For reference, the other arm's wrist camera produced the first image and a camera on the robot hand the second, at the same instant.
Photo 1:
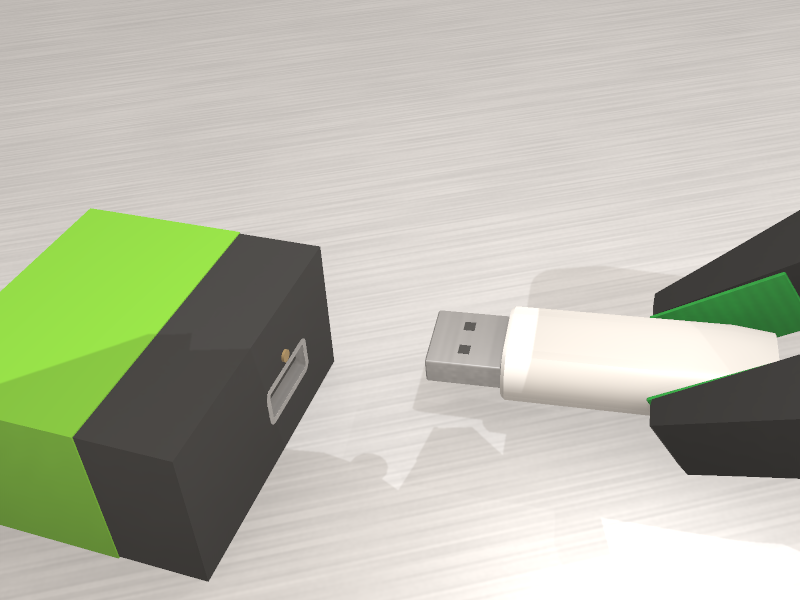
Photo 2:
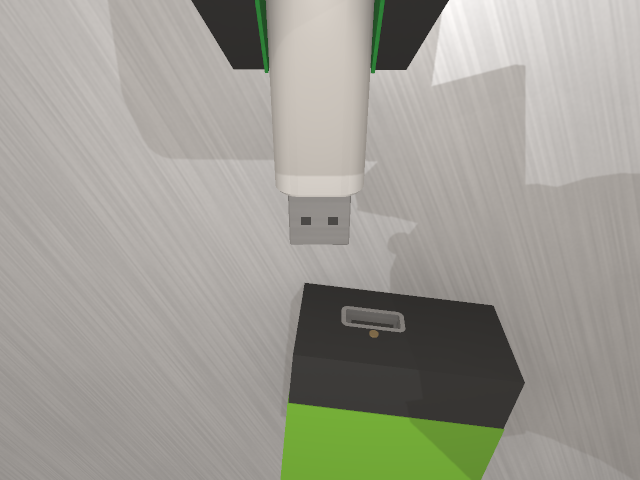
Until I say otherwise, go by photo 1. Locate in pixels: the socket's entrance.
[288, 380]
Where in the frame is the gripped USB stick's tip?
[432, 344]
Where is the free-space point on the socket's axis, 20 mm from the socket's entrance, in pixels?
[410, 405]
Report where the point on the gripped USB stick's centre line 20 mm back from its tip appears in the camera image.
[558, 356]
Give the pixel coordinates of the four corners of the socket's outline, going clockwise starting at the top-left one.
[302, 343], [305, 365], [273, 418], [269, 396]
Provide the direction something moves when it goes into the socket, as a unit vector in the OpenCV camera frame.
[-0.95, -0.16, 0.28]
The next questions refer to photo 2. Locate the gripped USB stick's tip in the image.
[319, 239]
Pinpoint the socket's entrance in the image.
[372, 318]
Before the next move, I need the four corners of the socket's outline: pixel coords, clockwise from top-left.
[346, 308], [399, 315], [400, 329], [345, 322]
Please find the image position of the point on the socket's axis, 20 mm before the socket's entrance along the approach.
[388, 244]
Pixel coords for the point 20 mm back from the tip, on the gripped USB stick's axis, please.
[319, 147]
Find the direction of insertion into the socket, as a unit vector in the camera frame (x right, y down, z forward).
[-0.10, 0.85, 0.51]
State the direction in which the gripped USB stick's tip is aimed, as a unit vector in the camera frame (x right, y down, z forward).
[0.00, 0.85, 0.53]
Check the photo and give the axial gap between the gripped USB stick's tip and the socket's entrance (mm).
19.2
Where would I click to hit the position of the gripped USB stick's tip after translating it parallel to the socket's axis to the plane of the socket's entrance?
[311, 311]
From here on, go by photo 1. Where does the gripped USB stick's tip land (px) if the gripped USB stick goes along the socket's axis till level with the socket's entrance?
[322, 324]
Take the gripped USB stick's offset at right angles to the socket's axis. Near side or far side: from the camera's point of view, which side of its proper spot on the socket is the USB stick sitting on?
Far side
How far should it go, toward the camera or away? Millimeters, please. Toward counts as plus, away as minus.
+10.1 mm
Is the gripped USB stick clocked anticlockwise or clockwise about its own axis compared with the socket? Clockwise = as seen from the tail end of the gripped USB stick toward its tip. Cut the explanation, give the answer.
Anticlockwise
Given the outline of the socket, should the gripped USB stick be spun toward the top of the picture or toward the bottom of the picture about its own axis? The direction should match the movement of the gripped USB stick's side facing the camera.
Up
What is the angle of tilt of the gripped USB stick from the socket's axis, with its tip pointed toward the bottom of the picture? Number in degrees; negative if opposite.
5
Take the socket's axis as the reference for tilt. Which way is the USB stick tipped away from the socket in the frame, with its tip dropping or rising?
dropping
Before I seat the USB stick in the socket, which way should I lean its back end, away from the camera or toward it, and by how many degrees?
Toward the camera, by 3 degrees.
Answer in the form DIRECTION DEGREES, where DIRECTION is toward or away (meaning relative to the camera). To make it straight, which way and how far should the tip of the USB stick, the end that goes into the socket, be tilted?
away 3
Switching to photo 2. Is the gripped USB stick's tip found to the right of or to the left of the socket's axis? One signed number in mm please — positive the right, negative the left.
-14.1
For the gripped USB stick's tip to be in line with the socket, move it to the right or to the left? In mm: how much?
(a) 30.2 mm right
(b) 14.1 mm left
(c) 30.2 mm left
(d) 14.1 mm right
d
